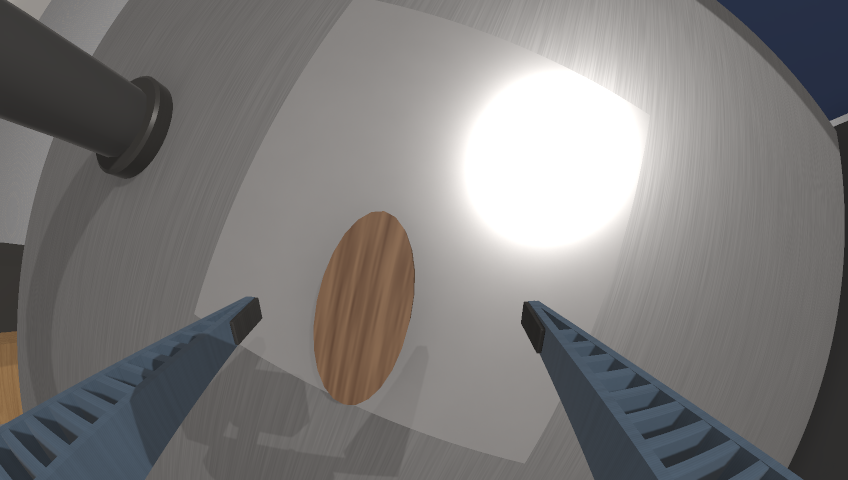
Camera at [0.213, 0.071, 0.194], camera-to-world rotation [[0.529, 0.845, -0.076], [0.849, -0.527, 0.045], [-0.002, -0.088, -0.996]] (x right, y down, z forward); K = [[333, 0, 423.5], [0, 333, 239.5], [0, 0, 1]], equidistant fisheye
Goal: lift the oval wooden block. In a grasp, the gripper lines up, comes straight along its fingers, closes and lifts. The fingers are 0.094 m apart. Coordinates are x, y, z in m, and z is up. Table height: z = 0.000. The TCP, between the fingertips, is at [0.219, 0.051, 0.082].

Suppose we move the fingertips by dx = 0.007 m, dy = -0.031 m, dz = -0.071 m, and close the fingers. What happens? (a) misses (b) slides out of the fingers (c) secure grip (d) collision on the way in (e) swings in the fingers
c

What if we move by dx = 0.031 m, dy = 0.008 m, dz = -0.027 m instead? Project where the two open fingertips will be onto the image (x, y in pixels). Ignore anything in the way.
[339, 354] and [552, 351]

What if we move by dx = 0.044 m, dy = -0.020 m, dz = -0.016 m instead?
[297, 412] and [518, 416]

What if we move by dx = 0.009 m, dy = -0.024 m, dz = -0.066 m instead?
[291, 330] and [458, 335]
